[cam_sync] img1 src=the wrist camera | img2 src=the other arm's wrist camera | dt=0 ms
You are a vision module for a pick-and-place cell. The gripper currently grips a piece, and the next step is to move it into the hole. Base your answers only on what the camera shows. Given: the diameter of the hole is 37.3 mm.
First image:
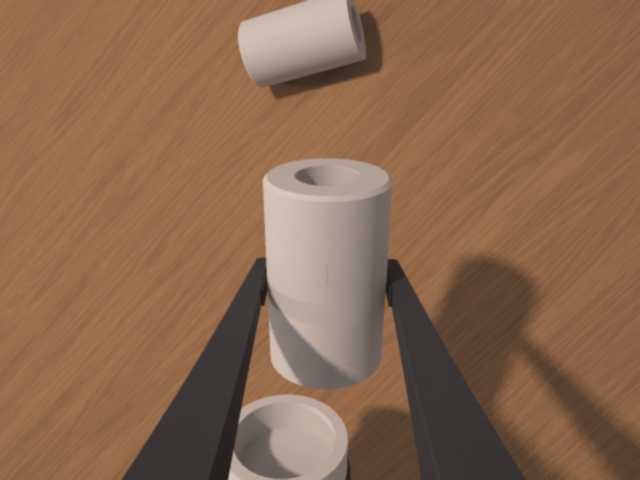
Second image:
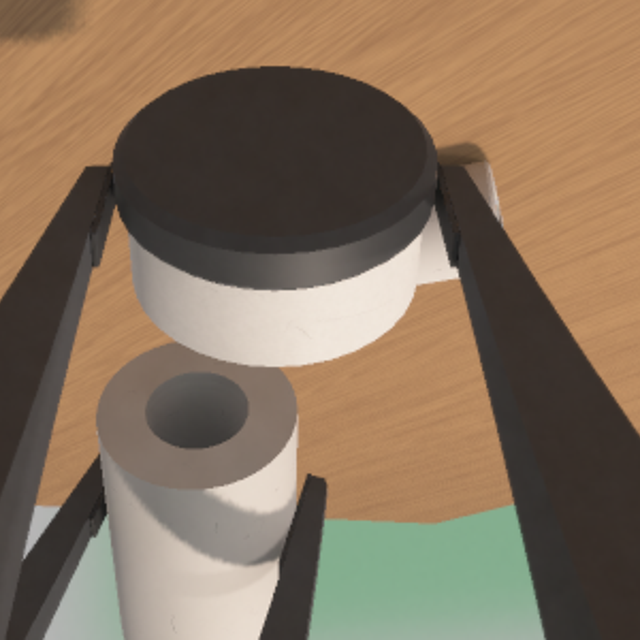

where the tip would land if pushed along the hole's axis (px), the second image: x=188, y=248

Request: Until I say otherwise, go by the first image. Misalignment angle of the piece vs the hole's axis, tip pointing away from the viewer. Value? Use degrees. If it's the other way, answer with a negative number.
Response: 0
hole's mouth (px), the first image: x=284, y=437
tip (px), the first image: x=325, y=352
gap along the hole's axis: 37.7 mm
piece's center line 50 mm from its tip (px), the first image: x=327, y=213

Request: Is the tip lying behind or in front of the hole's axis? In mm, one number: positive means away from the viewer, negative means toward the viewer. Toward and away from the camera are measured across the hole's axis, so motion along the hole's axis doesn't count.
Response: -0.6

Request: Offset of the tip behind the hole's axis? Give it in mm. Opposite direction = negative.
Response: -0.6
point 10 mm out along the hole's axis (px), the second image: x=274, y=311

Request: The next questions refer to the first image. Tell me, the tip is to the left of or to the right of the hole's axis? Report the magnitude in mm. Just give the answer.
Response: right, 14.8 mm

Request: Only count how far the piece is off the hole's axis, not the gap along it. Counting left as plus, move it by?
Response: 14.8 mm
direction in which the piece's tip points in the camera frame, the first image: [0.00, 0.90, 0.43]
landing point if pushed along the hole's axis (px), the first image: x=325, y=437
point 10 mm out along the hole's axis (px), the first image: x=283, y=416
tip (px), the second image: x=197, y=409
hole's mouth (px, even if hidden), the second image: x=274, y=265
